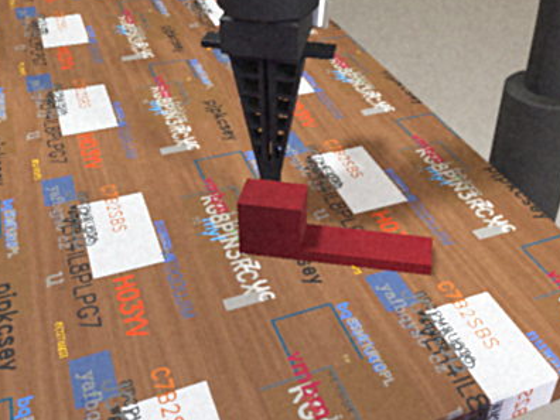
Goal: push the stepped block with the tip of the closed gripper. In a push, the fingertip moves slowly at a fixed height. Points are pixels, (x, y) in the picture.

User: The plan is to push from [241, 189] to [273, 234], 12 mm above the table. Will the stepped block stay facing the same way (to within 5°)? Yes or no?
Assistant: No
